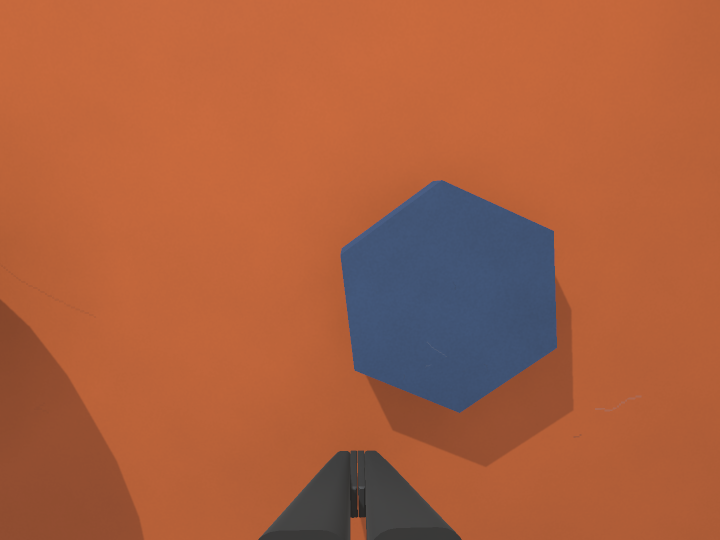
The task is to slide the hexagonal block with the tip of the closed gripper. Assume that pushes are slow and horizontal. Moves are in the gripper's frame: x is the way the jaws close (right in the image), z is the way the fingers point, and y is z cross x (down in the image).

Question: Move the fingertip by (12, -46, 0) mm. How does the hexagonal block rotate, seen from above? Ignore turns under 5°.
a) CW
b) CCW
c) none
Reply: a

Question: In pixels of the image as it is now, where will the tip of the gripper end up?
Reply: (397, 320)
